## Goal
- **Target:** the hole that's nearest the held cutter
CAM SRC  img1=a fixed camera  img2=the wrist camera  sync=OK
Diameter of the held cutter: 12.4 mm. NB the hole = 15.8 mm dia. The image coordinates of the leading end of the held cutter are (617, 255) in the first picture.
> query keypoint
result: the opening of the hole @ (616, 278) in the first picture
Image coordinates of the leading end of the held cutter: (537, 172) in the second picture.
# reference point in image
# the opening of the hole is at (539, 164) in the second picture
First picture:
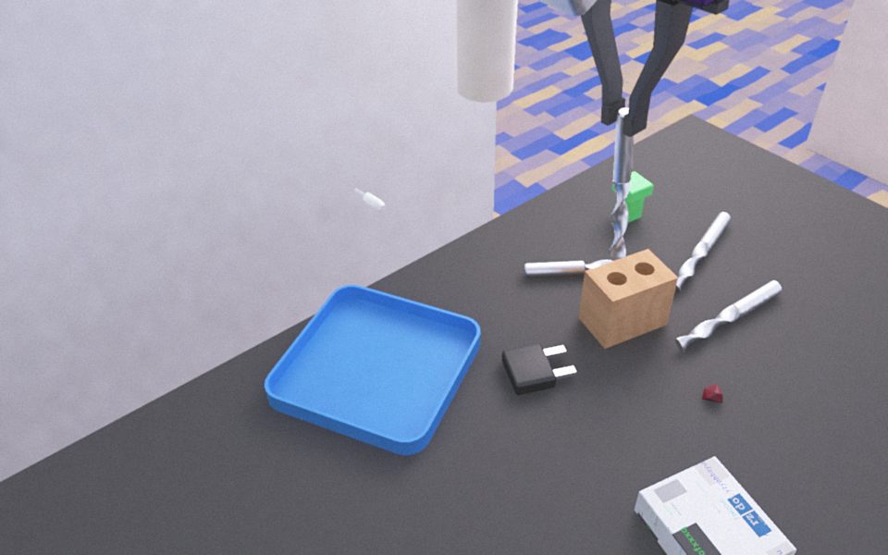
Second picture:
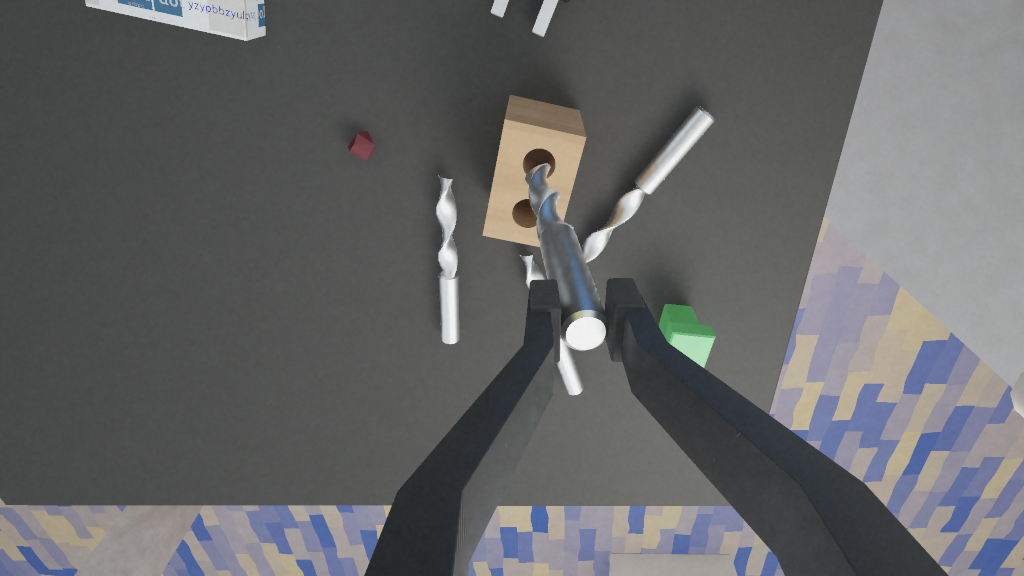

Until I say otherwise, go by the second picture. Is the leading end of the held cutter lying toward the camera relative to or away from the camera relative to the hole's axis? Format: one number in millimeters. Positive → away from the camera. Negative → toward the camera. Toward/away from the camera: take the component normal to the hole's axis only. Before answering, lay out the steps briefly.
The second picture: leading end at (537, 172), hole at (539, 164)
The first picture: leading end at (617, 255), hole at (616, 278)
Let g be the gap along the axis, d the offset away from the second picture's camera, and s the offset to the right in the second picture
s ≈ -0.7 mm
In the second picture it looks 3.4 mm out along the axis: 0.32 g + 0.95 d = 3.4
In the first picture it looks 17.3 mm out along the axis: 0.75 g + 0.53 d + 0.4 s = 17.3
Solving: g = 27.4 mm, d = -5.7 mm
=> -5.7
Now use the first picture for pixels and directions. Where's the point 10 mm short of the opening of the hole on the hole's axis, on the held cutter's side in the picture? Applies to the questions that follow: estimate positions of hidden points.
(618, 268)
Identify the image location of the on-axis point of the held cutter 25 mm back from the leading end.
(618, 227)
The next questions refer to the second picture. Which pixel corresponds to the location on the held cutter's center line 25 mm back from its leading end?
(544, 194)
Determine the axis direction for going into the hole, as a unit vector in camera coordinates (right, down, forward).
[0.03, -0.52, 0.85]
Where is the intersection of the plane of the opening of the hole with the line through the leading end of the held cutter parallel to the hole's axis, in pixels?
(537, 153)
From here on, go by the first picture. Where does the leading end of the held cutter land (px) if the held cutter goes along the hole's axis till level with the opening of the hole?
(612, 282)
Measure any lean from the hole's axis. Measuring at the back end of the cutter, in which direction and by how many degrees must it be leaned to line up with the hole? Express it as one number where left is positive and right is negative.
-5°
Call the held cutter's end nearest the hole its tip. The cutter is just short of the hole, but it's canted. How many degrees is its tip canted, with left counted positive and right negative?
-5°
